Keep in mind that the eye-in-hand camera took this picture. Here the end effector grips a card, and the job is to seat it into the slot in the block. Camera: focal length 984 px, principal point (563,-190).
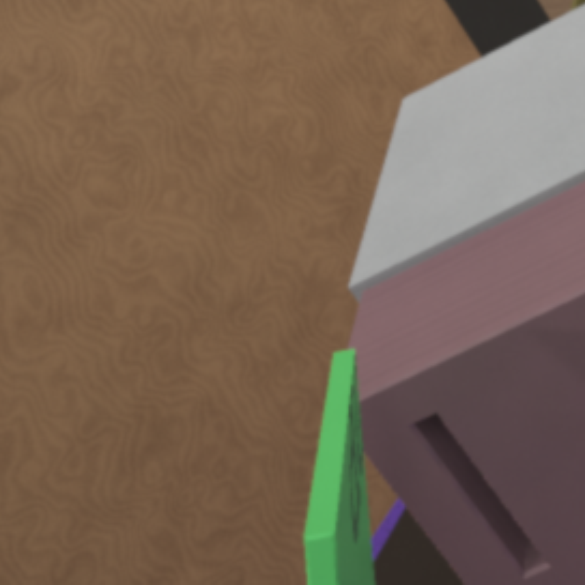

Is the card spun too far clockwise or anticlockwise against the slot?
clockwise

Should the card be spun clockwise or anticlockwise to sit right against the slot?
anticlockwise

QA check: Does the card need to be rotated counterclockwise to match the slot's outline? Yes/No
Yes

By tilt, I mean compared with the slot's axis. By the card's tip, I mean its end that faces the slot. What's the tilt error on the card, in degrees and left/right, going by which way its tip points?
6° left

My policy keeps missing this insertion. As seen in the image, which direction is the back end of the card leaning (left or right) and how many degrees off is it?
Right, 6 degrees

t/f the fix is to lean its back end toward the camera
false

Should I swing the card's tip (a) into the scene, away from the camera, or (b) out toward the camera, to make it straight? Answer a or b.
b

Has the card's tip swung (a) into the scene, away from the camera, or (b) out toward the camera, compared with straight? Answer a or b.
a

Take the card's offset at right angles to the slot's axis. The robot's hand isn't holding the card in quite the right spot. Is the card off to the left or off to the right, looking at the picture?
It's off to the left.

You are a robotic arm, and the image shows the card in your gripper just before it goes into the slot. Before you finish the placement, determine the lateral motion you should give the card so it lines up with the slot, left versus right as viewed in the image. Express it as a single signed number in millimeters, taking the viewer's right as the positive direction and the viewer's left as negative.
+13.7 mm

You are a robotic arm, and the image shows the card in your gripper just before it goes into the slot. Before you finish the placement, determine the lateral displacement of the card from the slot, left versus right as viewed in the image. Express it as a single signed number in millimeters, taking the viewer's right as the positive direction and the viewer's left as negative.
-13.7 mm

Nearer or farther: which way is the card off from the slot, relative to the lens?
Nearer

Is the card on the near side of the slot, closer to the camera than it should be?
Yes

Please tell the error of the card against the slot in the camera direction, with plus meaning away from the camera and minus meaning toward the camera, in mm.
-13.9 mm
